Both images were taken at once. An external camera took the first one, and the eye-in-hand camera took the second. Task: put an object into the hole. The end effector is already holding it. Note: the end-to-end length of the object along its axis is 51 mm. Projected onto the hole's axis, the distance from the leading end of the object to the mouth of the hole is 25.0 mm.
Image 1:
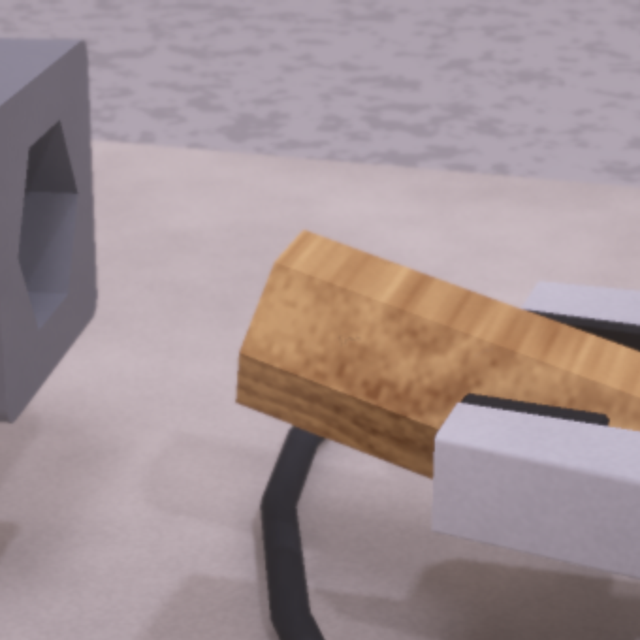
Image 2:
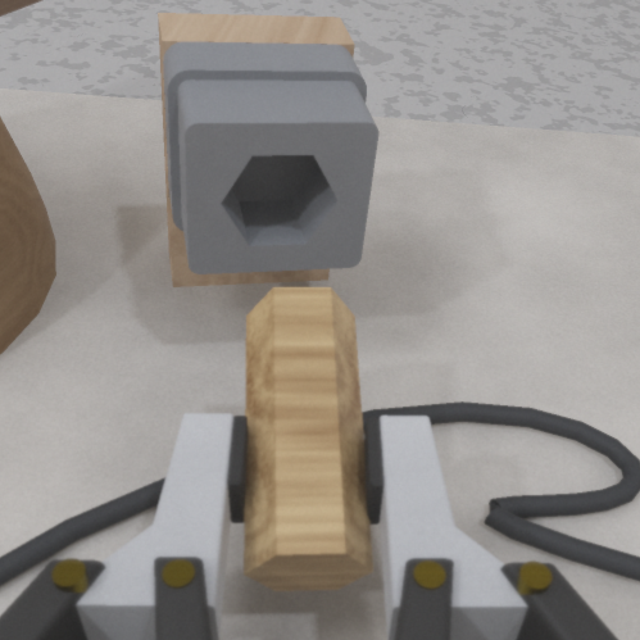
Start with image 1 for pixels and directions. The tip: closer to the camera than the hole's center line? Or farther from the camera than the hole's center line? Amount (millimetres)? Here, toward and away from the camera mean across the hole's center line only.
3.6 mm farther
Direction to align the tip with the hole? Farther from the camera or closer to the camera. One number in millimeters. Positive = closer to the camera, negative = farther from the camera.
3.6
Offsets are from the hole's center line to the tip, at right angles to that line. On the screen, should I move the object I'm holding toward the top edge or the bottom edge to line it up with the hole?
top
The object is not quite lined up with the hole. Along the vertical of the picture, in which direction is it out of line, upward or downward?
Downward
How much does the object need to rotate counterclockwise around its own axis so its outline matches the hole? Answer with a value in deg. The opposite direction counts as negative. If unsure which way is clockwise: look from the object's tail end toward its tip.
-3.7
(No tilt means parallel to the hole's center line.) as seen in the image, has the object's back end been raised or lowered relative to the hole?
it's been lowered.
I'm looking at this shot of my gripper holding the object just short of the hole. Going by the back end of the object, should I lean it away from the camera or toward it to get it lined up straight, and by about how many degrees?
Away from the camera, 1.8°
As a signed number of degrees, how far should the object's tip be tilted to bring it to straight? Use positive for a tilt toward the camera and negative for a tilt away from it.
+1.8°
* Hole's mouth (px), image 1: [49, 224]
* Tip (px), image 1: [269, 316]
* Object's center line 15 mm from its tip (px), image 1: [394, 363]
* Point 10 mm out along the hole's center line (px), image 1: [135, 228]
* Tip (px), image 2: [300, 316]
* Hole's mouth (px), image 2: [280, 202]
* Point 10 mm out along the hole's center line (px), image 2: [288, 229]
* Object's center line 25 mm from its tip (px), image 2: [304, 431]
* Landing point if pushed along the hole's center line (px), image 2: [280, 241]
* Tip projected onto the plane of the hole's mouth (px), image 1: [54, 303]
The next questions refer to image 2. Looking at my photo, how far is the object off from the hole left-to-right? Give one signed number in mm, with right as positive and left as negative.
-2.3 mm
